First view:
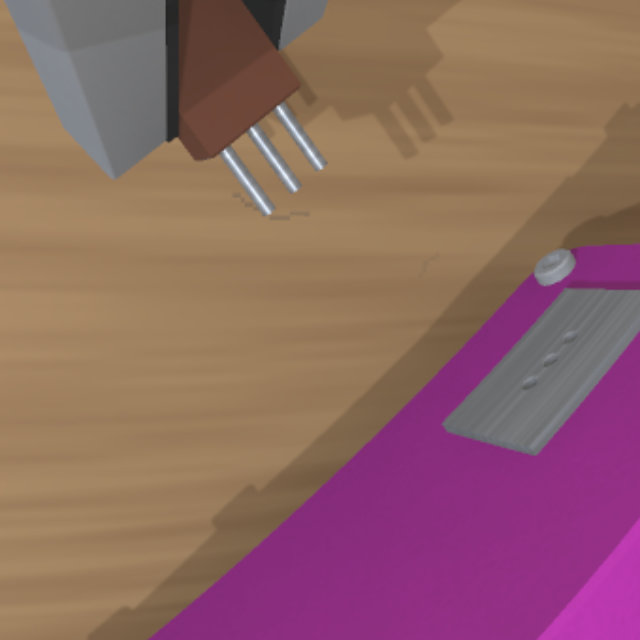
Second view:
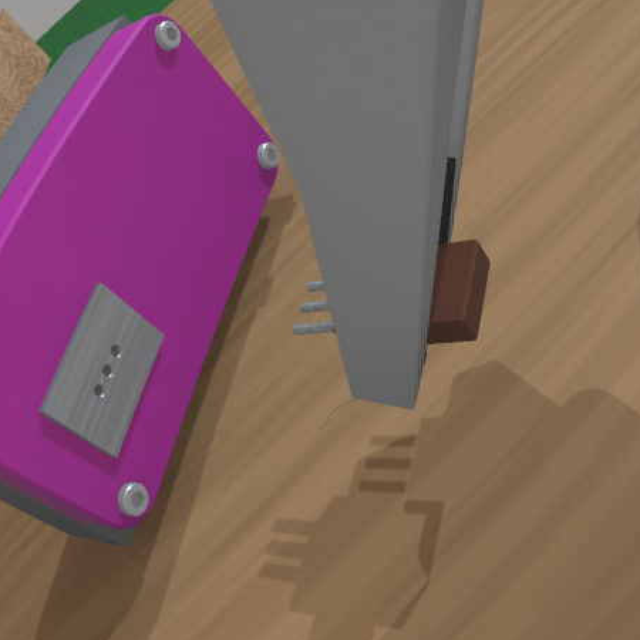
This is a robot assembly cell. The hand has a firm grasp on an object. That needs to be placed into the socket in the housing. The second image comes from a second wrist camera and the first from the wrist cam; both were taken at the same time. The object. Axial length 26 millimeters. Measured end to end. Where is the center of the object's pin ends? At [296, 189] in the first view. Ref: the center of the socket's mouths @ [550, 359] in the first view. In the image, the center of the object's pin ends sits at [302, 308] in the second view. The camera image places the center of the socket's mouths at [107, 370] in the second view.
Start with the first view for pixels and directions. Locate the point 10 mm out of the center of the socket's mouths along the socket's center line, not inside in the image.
[504, 288]
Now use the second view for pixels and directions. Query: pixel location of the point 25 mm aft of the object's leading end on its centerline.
[473, 289]
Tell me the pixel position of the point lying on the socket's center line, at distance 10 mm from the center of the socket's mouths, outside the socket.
[149, 368]
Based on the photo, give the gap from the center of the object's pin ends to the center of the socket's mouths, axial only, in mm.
31 mm
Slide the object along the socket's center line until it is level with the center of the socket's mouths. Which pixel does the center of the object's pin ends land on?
[149, 325]
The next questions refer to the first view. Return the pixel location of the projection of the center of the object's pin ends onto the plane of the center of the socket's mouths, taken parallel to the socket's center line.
[463, 425]
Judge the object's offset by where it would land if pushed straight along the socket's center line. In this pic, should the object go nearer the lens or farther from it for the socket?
Farther
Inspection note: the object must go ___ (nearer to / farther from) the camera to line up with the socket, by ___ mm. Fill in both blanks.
Farther from, 1 mm
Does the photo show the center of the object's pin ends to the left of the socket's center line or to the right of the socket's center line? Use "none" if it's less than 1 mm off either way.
Left
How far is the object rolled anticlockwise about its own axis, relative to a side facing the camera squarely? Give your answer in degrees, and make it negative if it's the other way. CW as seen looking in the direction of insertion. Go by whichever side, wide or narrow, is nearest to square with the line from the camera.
22
